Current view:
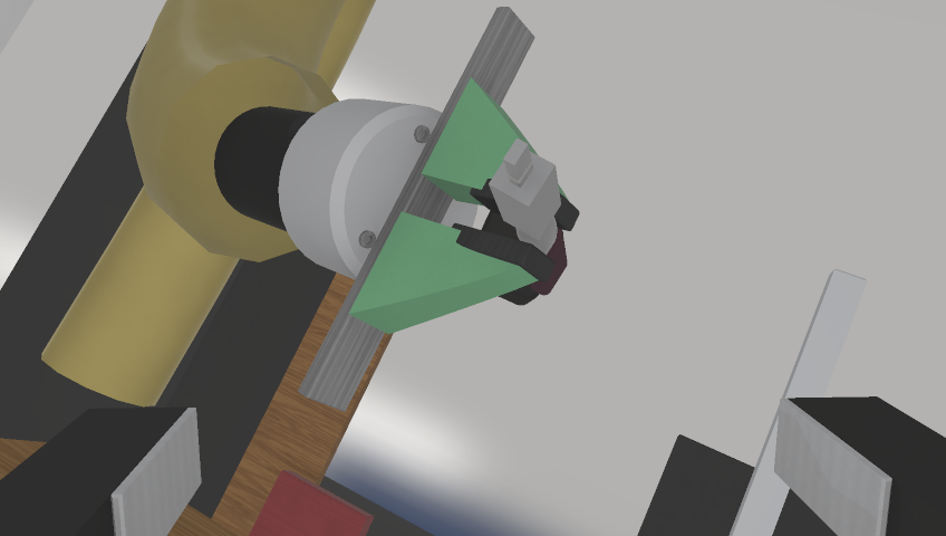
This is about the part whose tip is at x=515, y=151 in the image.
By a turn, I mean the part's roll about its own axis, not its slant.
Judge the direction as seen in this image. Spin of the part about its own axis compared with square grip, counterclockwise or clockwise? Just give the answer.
Clockwise
